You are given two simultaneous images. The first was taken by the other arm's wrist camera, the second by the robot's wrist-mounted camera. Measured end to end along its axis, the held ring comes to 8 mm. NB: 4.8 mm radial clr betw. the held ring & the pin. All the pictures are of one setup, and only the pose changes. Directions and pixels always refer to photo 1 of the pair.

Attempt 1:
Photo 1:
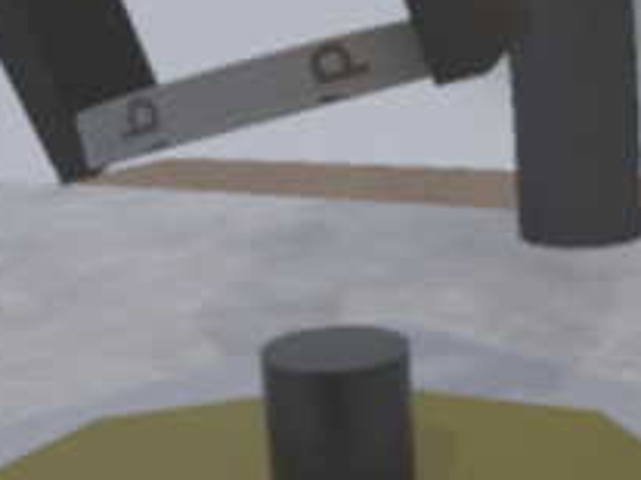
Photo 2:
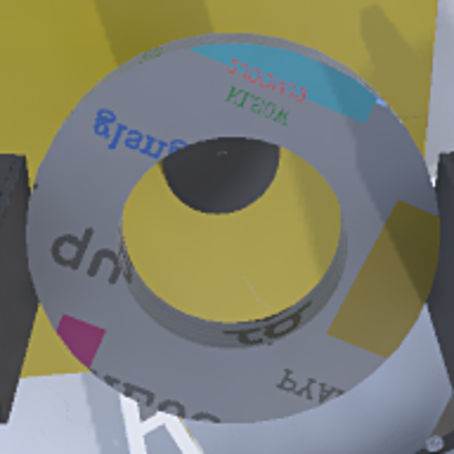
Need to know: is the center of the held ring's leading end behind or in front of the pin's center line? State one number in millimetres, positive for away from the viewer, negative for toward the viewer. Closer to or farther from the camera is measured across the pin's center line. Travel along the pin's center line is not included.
3.1
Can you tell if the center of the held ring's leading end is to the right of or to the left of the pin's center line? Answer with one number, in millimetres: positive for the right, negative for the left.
-4.9
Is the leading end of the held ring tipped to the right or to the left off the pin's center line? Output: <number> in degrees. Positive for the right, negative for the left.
11
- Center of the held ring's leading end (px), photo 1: (283,115)
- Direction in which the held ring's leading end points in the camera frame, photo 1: [0.26, 0.96, 0.12]

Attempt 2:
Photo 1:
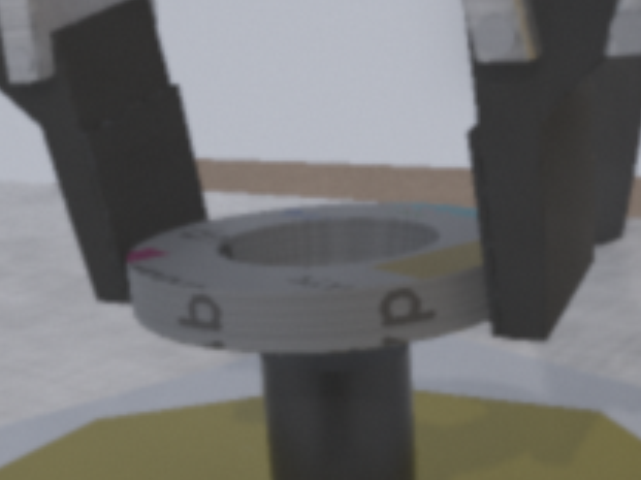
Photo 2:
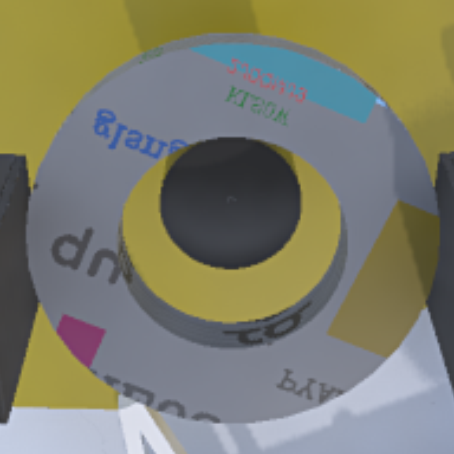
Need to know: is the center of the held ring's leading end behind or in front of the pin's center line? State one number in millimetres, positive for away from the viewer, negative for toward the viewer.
0.0
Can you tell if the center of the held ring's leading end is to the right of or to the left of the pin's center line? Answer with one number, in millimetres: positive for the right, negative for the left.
0.0
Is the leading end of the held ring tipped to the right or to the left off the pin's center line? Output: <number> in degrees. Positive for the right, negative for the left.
0
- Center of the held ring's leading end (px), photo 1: (331,292)
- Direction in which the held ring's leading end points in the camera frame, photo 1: [0.07, 0.98, 0.21]

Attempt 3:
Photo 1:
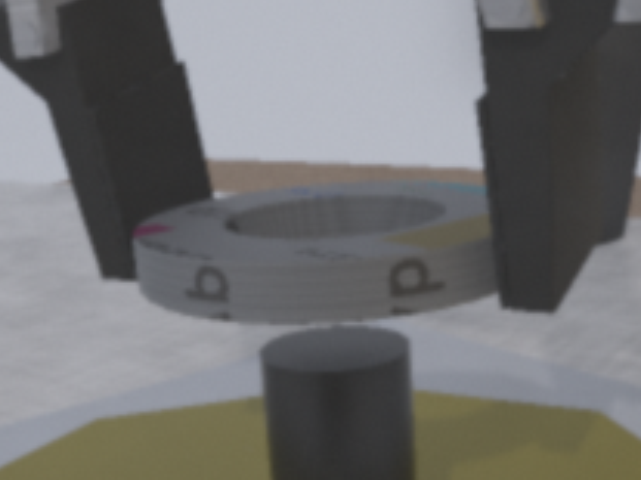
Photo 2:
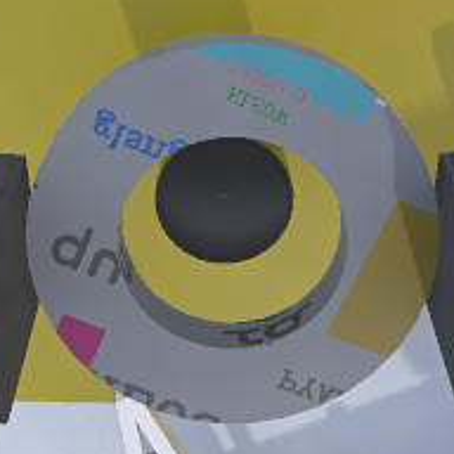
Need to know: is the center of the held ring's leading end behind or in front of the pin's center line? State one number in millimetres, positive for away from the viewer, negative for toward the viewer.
0.1
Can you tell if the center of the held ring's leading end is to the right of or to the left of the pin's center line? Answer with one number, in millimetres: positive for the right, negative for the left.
1.2
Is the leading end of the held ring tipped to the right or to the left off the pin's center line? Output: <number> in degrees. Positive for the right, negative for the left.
0
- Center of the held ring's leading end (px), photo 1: (337,267)
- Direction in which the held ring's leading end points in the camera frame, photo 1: [0.07, 0.98, 0.21]

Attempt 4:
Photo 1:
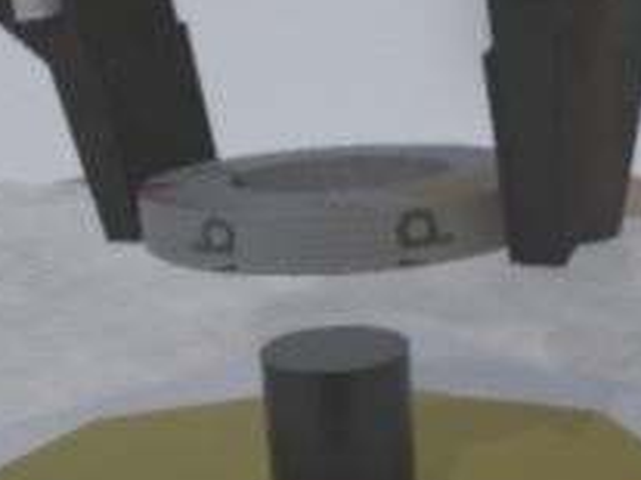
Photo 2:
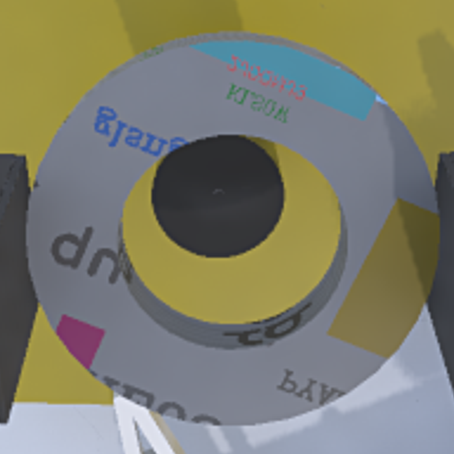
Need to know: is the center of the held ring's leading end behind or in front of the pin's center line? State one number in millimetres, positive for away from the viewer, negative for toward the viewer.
0.5
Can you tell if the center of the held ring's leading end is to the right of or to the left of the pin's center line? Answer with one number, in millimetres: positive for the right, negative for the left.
2.5
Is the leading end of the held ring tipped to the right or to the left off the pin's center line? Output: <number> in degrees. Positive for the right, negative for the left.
0
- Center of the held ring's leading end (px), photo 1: (344,225)
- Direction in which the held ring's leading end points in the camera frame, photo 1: [0.07, 0.97, 0.22]
